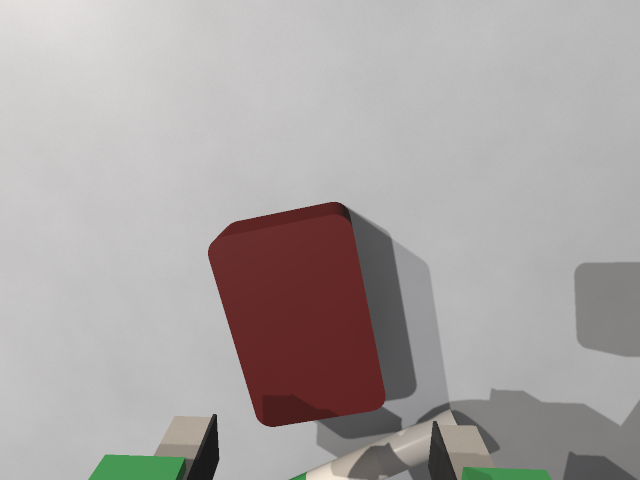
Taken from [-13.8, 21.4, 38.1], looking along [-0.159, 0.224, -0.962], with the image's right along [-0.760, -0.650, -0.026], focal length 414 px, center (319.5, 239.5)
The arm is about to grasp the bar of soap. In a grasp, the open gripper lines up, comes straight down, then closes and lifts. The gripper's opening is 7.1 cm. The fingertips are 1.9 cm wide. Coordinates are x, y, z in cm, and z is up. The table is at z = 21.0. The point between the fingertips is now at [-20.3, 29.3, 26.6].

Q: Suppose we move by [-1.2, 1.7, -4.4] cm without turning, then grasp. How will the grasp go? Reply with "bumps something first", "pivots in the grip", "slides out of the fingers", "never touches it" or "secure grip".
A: slides out of the fingers

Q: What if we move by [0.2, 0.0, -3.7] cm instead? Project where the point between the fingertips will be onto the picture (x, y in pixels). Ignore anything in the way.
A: [321, 372]

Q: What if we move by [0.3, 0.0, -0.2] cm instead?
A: [316, 431]

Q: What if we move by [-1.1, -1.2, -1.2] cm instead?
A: [369, 411]
